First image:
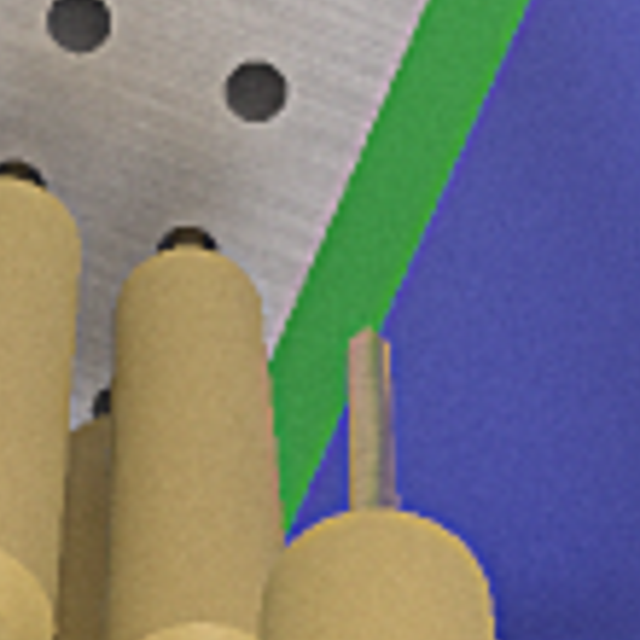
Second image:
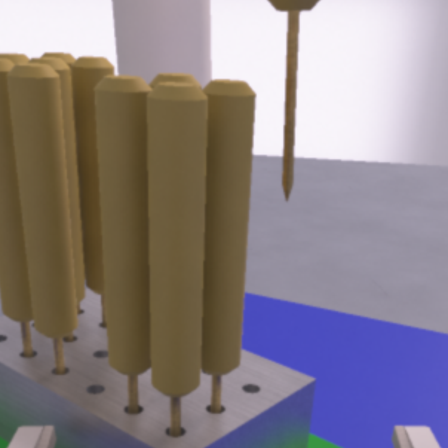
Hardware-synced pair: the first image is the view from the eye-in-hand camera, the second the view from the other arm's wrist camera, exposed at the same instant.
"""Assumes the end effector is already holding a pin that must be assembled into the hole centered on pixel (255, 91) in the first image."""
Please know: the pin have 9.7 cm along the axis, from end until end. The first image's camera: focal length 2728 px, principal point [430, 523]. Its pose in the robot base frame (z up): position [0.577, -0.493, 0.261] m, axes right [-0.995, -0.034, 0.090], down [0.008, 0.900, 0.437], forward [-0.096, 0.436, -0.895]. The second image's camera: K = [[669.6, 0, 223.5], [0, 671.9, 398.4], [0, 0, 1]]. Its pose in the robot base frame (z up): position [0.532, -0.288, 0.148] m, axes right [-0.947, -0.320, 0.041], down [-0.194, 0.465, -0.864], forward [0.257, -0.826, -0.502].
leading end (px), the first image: [368, 330]
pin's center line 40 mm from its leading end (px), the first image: [376, 633]
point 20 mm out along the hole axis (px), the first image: [265, 178]
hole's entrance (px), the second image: [251, 388]
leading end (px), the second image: [286, 201]
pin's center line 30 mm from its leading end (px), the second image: [292, 46]
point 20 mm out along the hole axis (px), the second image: [256, 316]
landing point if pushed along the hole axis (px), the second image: [270, 392]
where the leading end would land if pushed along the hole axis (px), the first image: [323, 91]
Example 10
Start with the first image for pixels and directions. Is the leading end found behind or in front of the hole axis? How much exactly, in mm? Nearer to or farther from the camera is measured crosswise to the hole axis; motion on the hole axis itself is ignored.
behind, 0.7 mm
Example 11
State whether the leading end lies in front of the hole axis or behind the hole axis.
behind
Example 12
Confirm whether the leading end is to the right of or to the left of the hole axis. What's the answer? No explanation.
right
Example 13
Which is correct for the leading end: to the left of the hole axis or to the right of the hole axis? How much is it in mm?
right, 5.0 mm
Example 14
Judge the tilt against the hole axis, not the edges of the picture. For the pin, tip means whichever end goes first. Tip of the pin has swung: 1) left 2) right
2
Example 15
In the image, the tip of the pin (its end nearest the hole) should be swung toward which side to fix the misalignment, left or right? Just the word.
left
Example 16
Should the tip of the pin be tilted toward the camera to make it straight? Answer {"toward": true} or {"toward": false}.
{"toward": true}
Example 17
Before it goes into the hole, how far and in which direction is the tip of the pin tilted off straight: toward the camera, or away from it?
2° away from the camera
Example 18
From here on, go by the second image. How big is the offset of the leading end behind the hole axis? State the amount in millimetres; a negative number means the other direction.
-1.1
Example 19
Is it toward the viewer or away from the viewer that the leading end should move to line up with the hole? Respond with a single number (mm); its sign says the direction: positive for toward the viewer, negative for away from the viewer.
-1.1
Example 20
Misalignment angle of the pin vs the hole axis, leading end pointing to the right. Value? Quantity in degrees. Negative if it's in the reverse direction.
3
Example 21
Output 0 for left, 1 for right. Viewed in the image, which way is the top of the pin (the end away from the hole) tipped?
0
